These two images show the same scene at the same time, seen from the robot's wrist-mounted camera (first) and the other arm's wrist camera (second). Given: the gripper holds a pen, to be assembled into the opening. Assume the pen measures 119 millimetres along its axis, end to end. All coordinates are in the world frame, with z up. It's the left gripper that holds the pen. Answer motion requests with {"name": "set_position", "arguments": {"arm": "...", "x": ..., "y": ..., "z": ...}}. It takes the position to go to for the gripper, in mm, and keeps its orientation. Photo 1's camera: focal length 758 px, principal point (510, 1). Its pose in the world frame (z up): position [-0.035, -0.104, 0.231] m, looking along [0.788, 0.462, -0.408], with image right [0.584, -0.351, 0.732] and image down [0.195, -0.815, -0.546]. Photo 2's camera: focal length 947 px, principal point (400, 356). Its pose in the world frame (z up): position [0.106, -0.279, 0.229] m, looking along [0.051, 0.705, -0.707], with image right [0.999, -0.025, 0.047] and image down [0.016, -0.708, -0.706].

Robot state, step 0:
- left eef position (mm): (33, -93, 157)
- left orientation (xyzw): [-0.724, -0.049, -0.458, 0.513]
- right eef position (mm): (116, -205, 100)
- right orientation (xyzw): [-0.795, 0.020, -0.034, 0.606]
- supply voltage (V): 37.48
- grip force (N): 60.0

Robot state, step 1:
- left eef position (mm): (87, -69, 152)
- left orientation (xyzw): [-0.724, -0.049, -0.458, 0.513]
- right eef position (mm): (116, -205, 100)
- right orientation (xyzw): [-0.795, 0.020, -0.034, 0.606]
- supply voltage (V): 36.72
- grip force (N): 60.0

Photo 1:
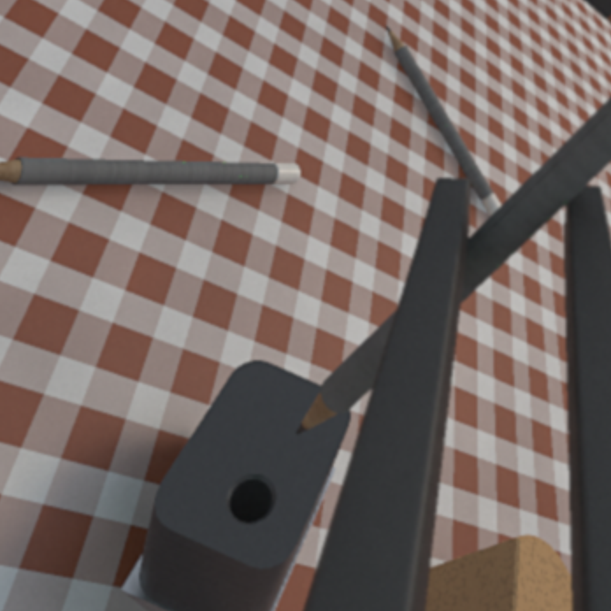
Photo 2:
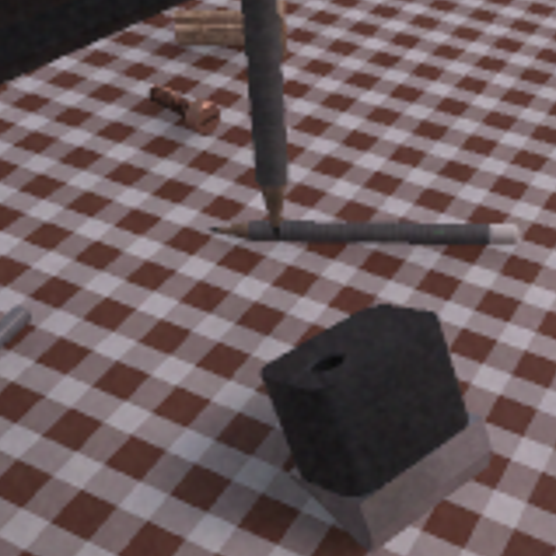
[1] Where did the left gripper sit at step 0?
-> (33, -93, 157)

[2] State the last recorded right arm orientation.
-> [-0.795, 0.020, -0.034, 0.606]

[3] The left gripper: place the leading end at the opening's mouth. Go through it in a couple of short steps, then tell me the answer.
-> Now at (87, -69, 152)
Move by (12, -7, -37)
x: 87 + 12 = 99
y: -69 - 7 = -76
z: 152 - 37 = 115
=> {"name": "set_position", "arguments": {"arm": "left", "x": 99, "y": -76, "z": 115}}
